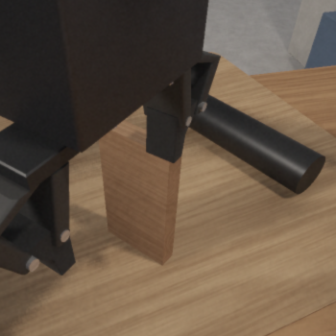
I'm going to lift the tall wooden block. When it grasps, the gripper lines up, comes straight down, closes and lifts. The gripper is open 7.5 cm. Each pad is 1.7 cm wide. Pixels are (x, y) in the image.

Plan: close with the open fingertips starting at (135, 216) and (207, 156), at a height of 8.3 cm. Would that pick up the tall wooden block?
Yes
